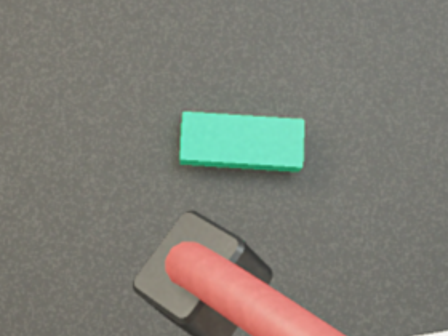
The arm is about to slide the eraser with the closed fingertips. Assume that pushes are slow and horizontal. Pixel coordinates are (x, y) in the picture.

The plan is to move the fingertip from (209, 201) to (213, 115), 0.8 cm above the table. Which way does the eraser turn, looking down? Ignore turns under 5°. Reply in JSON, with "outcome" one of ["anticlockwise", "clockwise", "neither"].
{"outcome": "clockwise"}
